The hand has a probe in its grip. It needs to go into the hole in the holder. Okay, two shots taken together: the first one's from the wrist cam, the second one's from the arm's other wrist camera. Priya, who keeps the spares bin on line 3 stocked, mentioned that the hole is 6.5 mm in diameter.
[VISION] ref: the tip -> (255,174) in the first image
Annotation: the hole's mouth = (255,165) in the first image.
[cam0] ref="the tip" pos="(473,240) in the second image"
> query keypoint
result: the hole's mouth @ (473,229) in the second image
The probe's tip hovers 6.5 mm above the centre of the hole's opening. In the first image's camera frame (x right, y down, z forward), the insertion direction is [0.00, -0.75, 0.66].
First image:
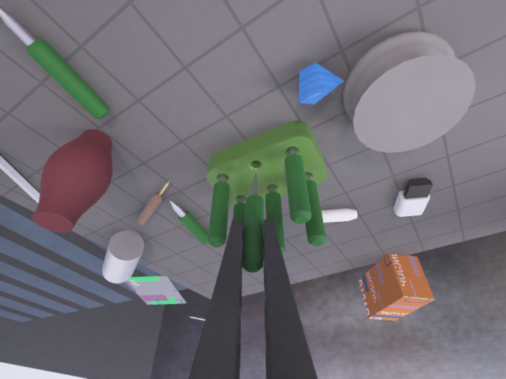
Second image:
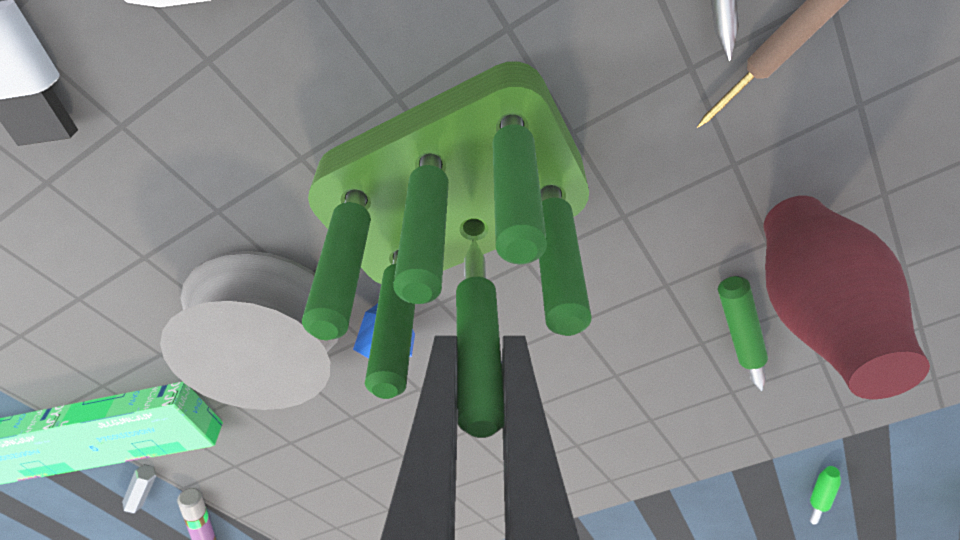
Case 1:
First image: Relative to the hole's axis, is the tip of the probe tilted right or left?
Right
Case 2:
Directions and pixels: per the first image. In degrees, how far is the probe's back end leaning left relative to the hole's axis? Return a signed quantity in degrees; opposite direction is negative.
2
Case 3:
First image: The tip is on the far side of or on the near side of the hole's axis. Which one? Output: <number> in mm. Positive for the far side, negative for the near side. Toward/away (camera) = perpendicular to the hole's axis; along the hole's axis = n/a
1.2
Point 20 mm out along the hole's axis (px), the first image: (256,189)
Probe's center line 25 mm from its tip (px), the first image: (254,206)
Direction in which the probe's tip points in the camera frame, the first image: [0.03, -0.75, 0.66]
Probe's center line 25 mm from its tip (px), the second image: (476,302)
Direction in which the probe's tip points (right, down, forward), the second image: [-0.03, -0.67, 0.74]
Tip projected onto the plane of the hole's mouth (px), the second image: (474,226)
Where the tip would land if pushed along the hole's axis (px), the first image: (255,166)
